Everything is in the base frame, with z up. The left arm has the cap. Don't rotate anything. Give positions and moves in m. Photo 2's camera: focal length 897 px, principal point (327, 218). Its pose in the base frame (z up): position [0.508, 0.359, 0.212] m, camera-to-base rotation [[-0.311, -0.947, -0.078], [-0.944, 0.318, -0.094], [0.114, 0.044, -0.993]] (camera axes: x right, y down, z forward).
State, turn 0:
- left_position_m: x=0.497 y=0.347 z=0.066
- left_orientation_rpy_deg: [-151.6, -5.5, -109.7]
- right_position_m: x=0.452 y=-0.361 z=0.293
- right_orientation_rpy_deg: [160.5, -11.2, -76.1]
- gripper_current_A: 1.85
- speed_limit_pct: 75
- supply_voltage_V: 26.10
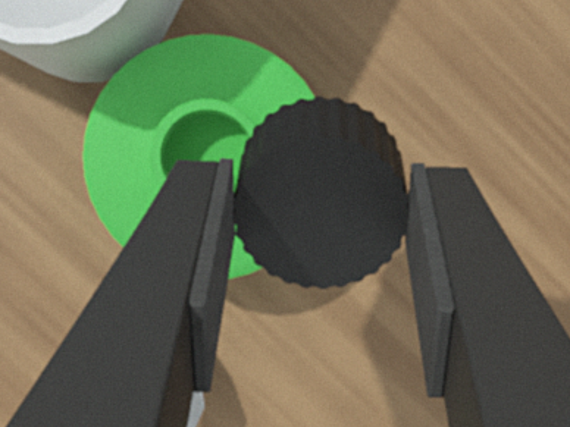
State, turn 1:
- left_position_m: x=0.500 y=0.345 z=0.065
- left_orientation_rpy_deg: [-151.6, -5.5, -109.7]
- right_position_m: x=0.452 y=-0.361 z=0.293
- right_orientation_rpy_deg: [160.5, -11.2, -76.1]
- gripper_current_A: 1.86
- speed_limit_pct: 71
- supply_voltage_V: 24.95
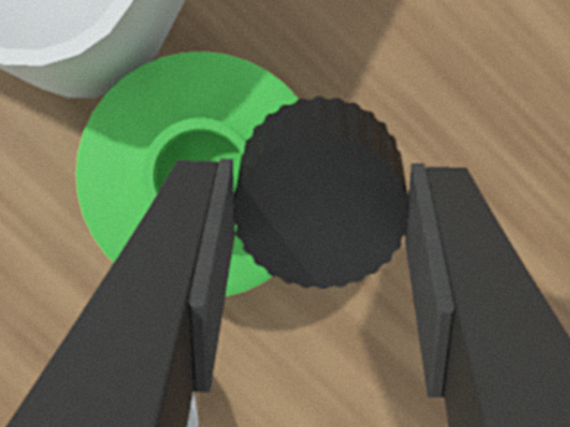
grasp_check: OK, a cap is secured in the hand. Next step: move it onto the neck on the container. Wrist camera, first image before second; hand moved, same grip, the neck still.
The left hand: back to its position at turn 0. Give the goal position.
x=0.497 y=0.347 z=0.066
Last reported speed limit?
71%
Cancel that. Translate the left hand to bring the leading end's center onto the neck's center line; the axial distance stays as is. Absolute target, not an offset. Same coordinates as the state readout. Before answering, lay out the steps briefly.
Now at x=0.500 y=0.345 z=0.065
Move by x=0.006 y=0.021 z=0.000
x: 0.500 + 0.006 = 0.506
y: 0.345 + 0.021 = 0.366
z: 0.065 + 0.000 = 0.065
Answer: x=0.506 y=0.366 z=0.065
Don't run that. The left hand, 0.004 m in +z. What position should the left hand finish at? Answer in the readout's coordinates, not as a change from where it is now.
x=0.500 y=0.345 z=0.069
